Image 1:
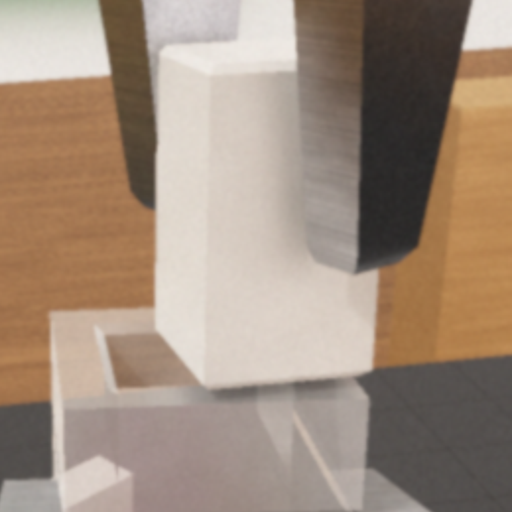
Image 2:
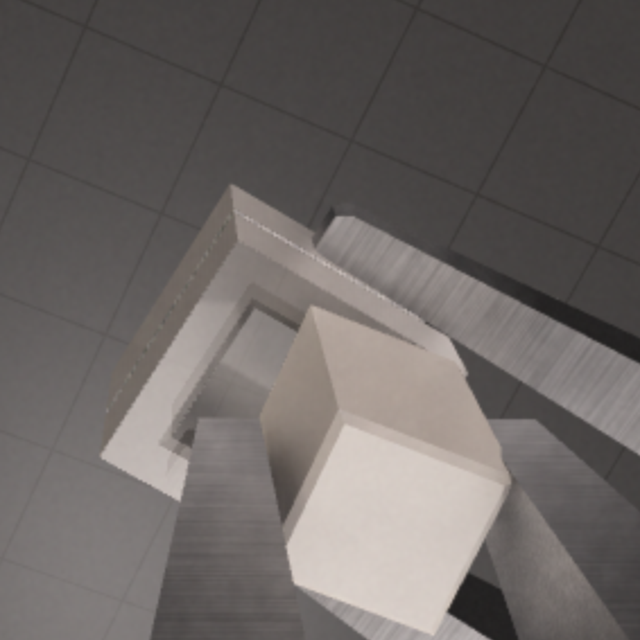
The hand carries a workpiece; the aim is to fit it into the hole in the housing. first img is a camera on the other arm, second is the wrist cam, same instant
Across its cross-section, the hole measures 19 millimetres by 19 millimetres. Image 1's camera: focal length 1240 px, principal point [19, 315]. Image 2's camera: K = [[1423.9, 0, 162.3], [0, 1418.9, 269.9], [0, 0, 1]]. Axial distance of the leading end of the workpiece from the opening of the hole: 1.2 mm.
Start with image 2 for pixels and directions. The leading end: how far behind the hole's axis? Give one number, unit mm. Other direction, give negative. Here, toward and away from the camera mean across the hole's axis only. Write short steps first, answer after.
Image 2: leading end at [350, 398], hole at [281, 415]
Image 1: leading end at [257, 355], hole at [193, 350]
Let g be the gap along the axis, d the offset away from image 2's camera, and s the offset to the right in image 2
s ≈ 8.2 mm
In image 2 it looks -0.7 mm out along the axis: 0.39 g + 0.92 d - 0.06 s = -0.7
In image 1 it looks -0.4 mm out along the axis: 0.94 g - 0.28 d - 0.21 s = -0.4
Solving: g = 1.2 mm, d = -0.7 mm
Answer: -0.7
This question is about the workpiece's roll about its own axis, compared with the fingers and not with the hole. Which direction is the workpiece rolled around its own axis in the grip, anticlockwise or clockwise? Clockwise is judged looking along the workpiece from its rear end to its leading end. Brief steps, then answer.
Across its leading end, its midline runs from [285, 373] to [414, 423]
Square in the fingers, that would run from [279, 398] to [420, 399]
So it's rolled about 22° clockwise
Answer: Clockwise
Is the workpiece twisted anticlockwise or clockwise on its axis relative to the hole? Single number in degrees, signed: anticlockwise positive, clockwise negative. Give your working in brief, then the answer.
Across its leading end, its midline runs from [285, 373] to [414, 423]
Matched to the hole, that would run from [290, 364] to [408, 432]
So it's rolled about 9° anticlockwise
Answer: 9
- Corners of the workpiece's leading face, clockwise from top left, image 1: [165, 337], [300, 325], [359, 375], [209, 389]
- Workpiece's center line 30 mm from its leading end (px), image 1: [267, 81]
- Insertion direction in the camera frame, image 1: [0.03, 0.95, 0.32]
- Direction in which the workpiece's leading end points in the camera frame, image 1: [0.03, 0.95, 0.32]
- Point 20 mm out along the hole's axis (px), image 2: [293, 488]
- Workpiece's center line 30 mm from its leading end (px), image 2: [384, 514]
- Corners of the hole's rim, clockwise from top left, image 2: [255, 310], [393, 390], [306, 516], [171, 441]
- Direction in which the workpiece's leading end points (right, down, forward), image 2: [0.02, -0.28, 0.96]
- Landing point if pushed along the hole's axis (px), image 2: [348, 395]
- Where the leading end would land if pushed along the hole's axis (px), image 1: [257, 365]
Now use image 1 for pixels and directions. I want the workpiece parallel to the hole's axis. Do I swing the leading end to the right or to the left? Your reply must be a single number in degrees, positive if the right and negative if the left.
0
